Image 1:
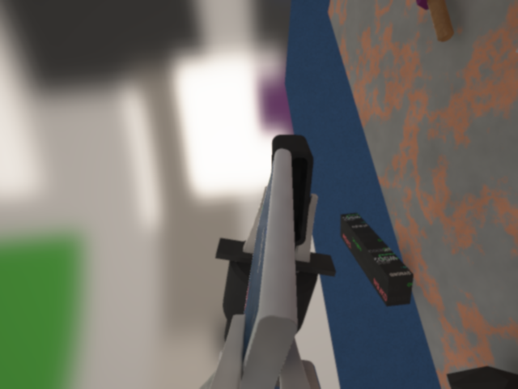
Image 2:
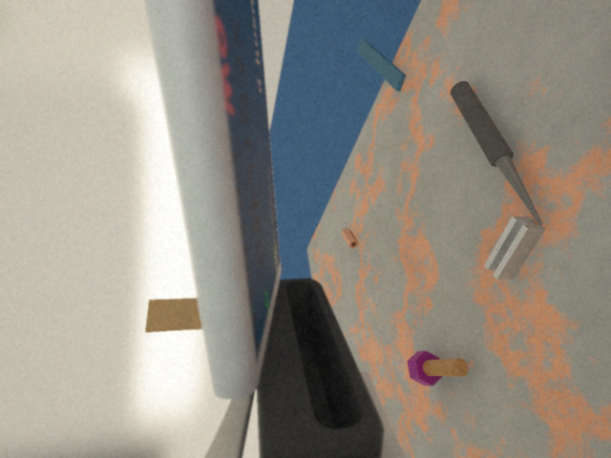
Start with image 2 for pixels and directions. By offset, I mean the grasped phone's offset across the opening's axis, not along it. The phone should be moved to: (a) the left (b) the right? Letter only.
b
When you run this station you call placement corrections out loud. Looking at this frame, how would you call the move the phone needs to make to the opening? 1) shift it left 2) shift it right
2
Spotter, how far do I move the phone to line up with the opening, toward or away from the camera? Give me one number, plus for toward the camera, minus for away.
+5.9 mm
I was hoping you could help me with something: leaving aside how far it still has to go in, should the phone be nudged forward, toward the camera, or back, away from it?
forward
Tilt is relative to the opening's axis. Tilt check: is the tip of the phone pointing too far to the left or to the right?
right
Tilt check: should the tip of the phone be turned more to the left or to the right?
left
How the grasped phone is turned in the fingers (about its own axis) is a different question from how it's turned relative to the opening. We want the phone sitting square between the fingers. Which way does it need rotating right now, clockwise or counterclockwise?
It needs rotating counterclockwise, by 10.8°.
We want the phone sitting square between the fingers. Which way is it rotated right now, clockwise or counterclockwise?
Right now it's rotated clockwise, by 10.8°.
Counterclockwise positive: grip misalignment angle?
-10.8°
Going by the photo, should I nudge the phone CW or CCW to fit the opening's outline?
Nudge it 10.8° CCW.
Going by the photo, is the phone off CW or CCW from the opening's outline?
It's off 10.8° CW.
